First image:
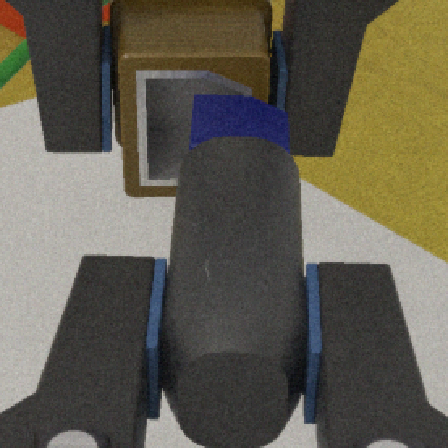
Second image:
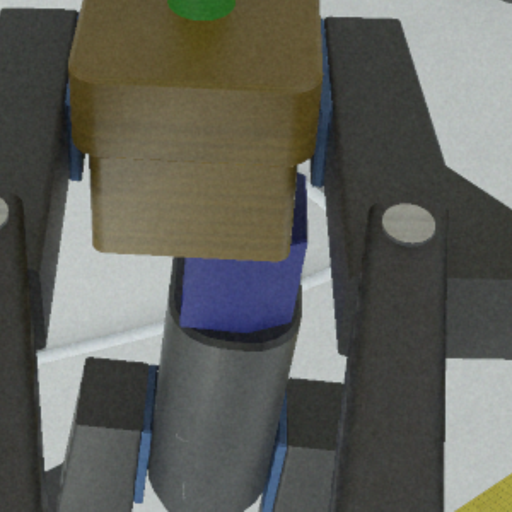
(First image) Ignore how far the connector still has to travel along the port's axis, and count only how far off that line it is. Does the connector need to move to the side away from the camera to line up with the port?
No
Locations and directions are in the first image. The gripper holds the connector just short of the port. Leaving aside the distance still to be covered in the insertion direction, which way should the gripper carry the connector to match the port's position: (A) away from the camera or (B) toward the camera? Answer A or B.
B
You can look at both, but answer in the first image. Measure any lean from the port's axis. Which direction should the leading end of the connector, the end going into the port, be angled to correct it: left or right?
left
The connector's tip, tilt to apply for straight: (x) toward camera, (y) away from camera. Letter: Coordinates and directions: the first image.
x
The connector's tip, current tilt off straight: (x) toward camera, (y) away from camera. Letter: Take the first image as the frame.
y
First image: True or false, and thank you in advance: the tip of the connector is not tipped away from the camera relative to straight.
False
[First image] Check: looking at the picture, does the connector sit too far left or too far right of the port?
Too far right
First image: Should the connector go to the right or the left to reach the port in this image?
The left
